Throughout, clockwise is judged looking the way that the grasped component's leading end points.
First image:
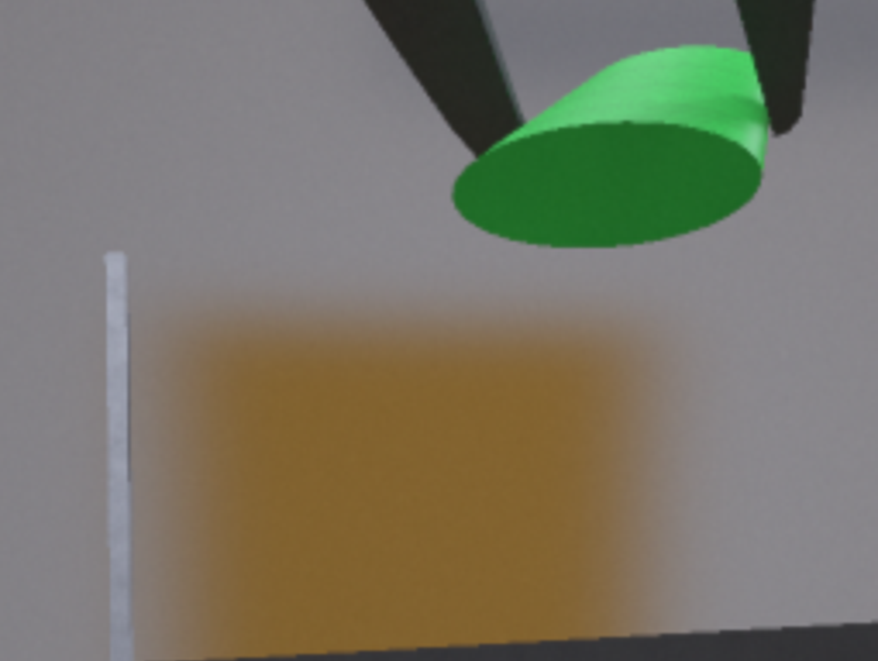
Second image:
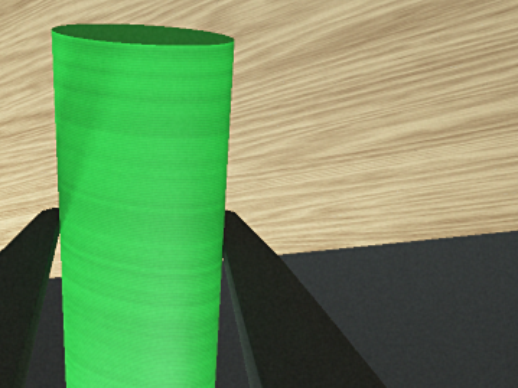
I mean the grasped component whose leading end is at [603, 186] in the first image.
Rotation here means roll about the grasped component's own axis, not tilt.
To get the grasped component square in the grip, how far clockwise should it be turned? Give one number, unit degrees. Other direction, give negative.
13
